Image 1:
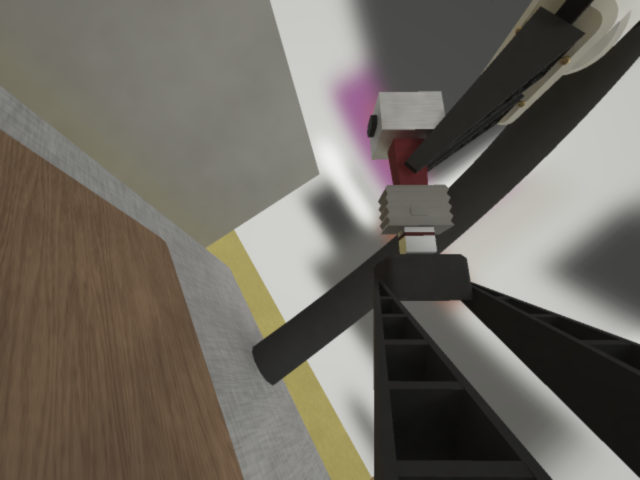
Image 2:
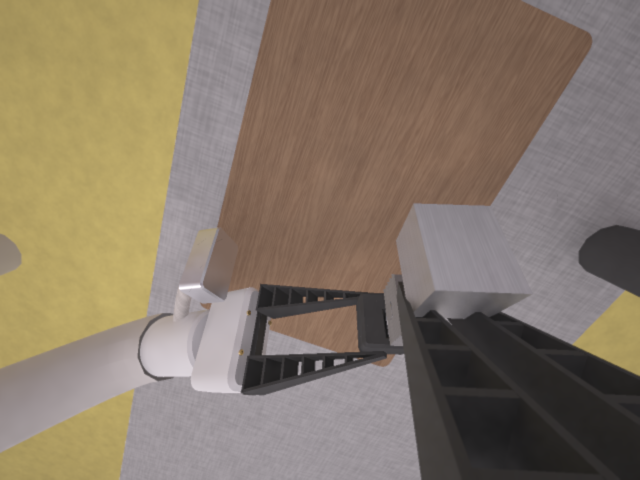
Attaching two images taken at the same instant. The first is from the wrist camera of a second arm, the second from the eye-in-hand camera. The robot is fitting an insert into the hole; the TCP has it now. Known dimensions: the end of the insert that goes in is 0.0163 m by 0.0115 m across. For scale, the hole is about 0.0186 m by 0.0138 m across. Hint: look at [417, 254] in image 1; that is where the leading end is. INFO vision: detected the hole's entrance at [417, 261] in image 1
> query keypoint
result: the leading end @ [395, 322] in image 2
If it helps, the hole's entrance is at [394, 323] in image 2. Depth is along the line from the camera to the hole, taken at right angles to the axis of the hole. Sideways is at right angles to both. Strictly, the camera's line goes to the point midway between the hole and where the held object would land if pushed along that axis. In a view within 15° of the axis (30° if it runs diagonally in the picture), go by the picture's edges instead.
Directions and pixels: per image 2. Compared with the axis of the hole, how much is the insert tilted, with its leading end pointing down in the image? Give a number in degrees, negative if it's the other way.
0
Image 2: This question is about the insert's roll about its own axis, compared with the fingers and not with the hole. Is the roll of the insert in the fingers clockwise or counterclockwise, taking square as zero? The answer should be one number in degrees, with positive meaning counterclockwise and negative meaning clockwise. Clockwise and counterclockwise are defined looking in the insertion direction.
0
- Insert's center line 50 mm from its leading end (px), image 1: [409, 174]
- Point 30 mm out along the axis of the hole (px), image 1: [411, 211]
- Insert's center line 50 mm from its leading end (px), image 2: [420, 293]
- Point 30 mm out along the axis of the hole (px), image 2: [408, 309]
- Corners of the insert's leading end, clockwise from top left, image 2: [385, 311], [401, 311], [405, 334], [388, 334]
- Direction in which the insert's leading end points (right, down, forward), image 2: [0.00, 0.57, 0.82]
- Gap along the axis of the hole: 4 mm
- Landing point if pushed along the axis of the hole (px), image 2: [393, 324]
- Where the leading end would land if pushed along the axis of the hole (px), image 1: [418, 261]
